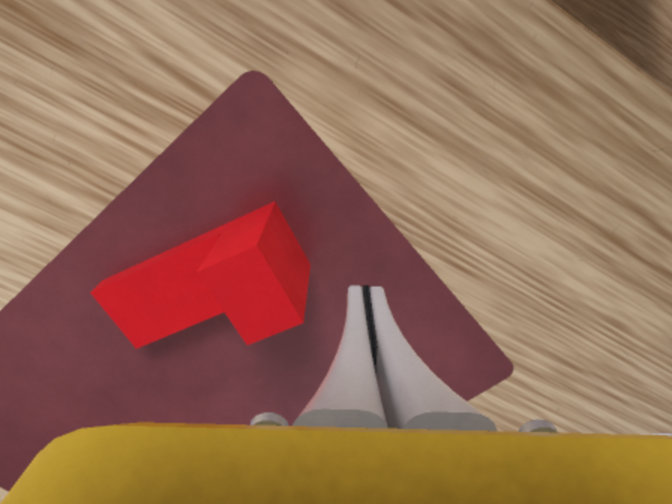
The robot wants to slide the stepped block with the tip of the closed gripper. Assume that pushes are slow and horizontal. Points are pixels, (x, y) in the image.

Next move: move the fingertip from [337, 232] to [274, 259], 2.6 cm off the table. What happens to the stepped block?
It slides along with almost no turn.
